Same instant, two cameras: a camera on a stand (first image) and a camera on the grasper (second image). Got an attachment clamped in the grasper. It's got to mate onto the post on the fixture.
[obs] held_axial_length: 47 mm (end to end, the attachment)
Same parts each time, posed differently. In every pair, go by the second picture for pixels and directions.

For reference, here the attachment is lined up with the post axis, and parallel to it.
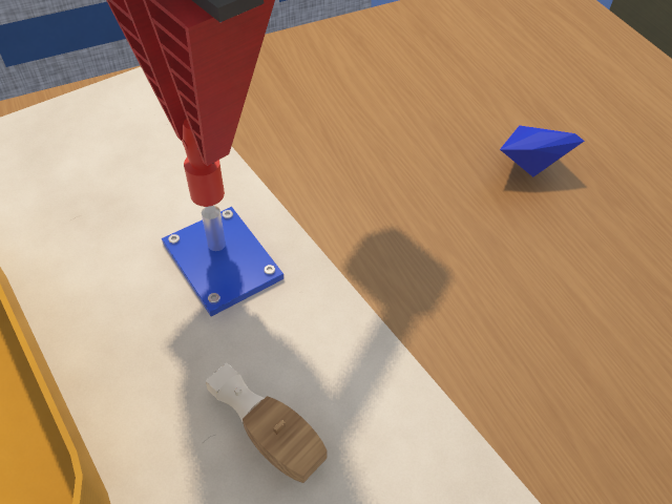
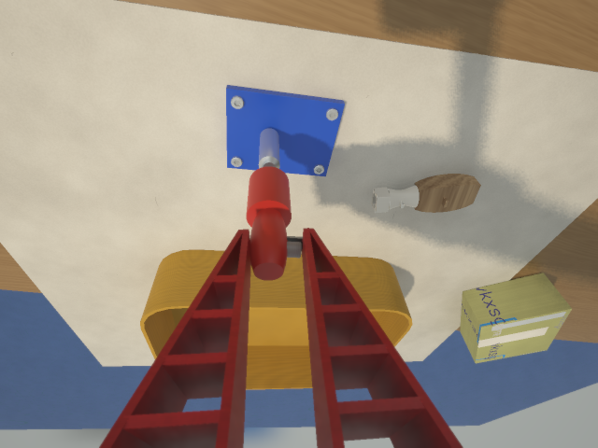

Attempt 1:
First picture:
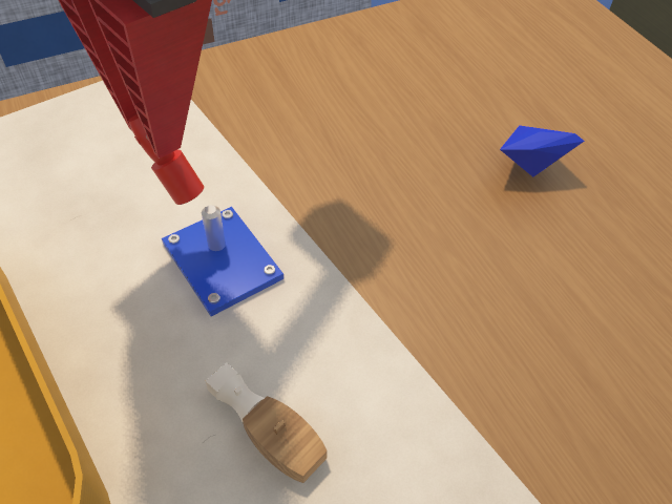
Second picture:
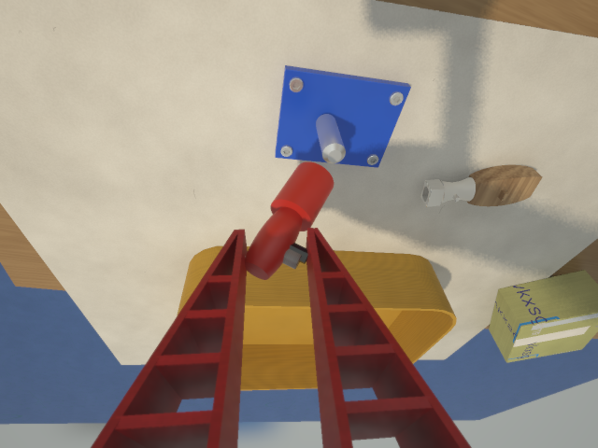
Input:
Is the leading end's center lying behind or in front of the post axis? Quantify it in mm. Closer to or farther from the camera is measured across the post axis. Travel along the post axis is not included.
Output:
2.8 mm behind
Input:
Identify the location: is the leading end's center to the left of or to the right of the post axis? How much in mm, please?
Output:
9.9 mm left
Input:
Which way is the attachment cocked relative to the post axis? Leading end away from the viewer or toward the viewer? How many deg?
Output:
1° toward

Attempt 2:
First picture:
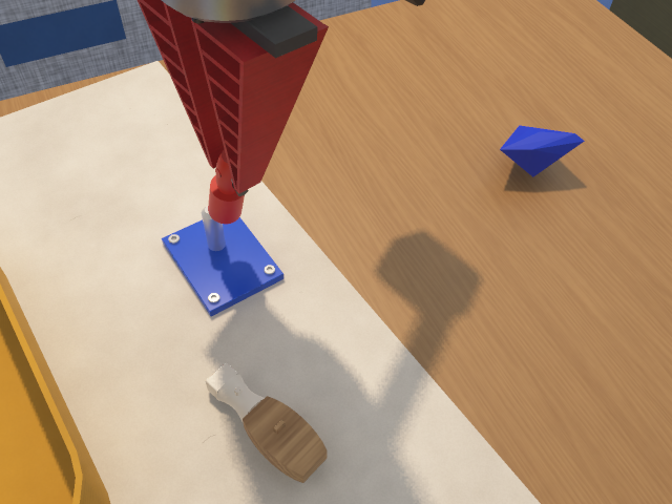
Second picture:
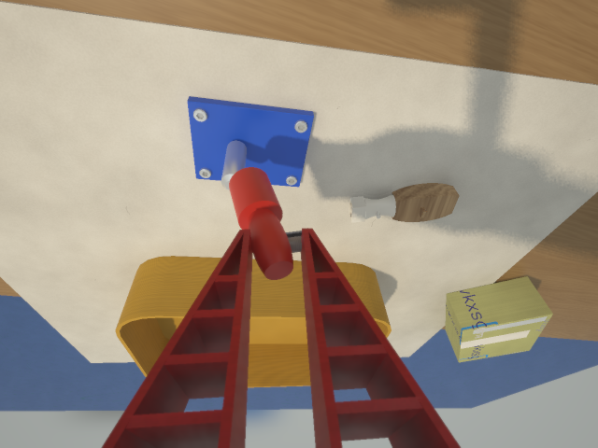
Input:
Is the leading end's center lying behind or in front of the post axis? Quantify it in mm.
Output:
5.4 mm in front
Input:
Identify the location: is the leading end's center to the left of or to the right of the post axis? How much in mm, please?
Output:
7.1 mm right
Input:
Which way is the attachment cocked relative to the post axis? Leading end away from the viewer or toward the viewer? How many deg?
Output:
5° away

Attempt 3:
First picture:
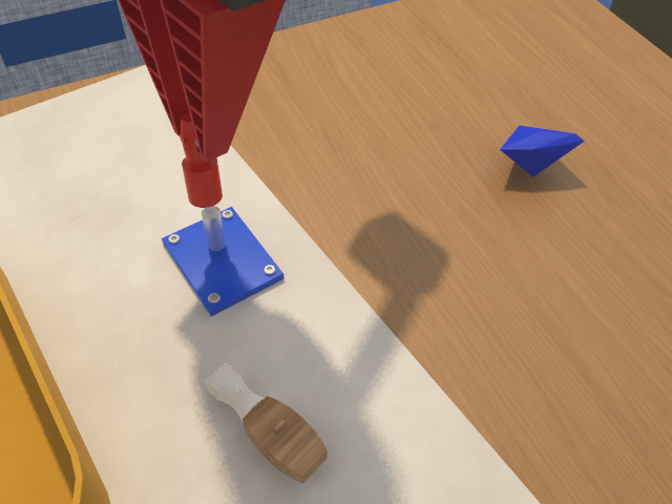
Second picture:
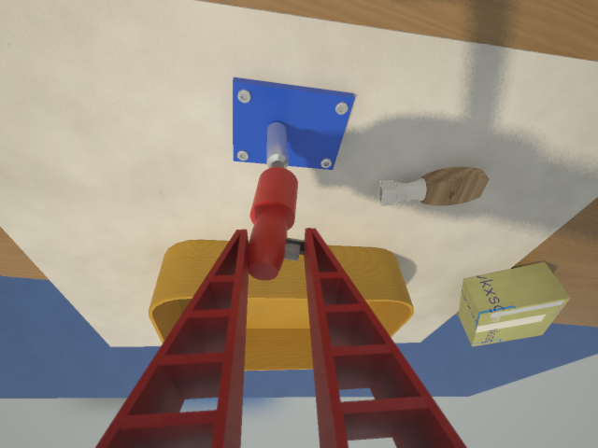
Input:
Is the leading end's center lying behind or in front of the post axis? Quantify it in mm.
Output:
1.4 mm behind
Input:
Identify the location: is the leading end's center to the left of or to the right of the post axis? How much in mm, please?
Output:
0.1 mm right
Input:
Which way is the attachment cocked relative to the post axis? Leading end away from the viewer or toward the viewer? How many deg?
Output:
5° away

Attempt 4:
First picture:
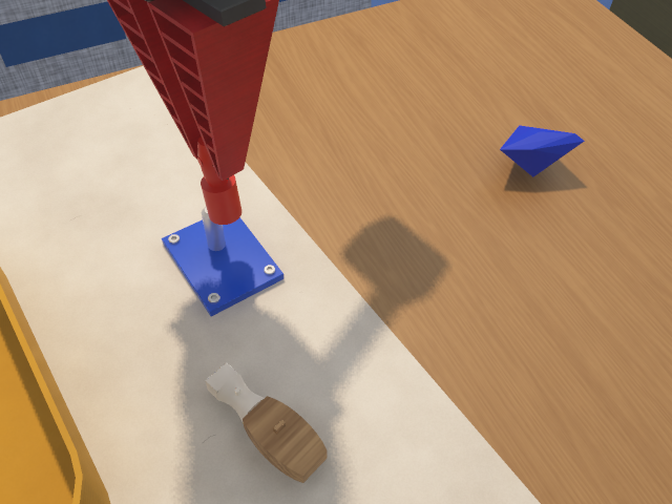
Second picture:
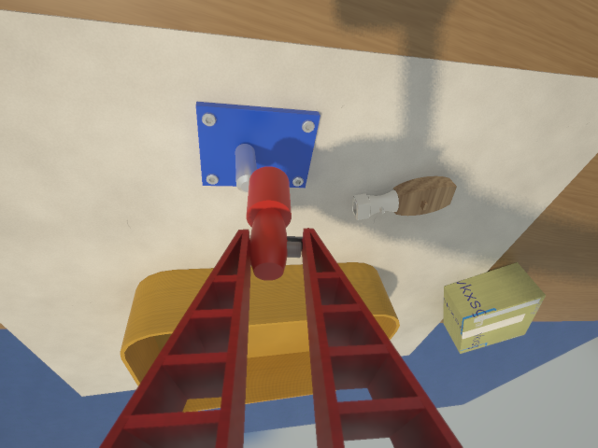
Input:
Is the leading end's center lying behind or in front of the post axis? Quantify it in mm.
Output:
2.9 mm in front
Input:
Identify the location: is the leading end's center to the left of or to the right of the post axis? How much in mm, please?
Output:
9.4 mm right
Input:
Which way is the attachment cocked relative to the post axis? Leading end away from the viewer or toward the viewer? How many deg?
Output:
0°
